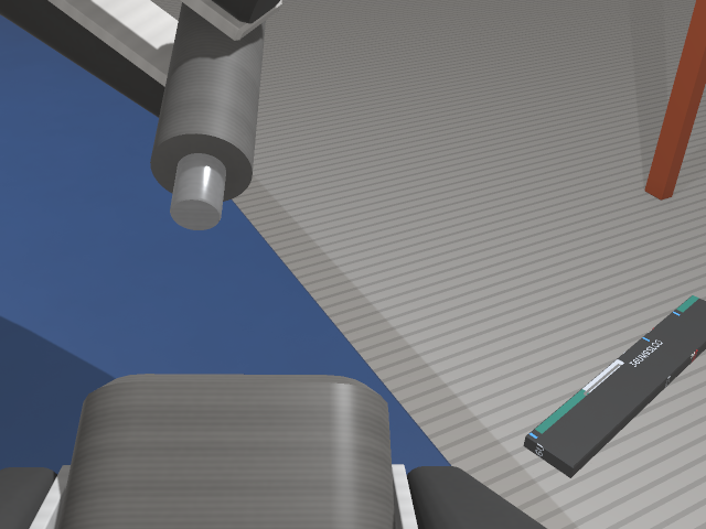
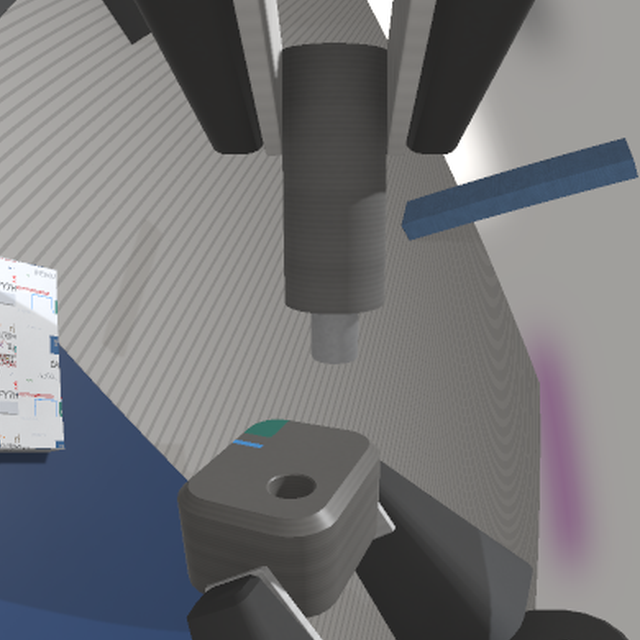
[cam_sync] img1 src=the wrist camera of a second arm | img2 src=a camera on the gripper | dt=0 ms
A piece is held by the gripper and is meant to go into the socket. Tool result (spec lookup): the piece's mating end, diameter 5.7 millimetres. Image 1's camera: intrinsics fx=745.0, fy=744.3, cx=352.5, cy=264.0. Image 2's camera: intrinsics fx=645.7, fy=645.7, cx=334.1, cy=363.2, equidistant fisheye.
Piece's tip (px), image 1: [195, 215]
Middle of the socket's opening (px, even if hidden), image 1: [185, 402]
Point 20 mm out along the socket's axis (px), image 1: [202, 249]
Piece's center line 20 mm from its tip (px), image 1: [212, 95]
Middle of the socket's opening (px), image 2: [291, 485]
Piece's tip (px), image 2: [334, 356]
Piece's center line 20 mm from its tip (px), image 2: [334, 192]
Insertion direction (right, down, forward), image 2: [0.00, 0.94, 0.35]
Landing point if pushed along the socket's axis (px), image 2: [334, 495]
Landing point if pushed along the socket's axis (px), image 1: [175, 373]

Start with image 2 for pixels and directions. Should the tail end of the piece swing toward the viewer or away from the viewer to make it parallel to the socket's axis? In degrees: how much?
0.7 degrees toward

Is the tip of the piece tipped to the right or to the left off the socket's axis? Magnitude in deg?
0.1 degrees left

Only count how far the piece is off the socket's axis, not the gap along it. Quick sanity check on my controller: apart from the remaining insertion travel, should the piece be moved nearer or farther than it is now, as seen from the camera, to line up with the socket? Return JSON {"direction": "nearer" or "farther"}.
{"direction": "farther"}

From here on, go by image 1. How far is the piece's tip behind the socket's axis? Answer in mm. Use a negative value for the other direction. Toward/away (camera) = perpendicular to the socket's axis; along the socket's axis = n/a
-6

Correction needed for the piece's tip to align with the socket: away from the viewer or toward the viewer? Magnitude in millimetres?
6 mm away

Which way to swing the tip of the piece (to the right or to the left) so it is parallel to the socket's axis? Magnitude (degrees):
0.7 degrees right

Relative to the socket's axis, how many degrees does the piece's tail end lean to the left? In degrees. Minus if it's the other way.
-0.7
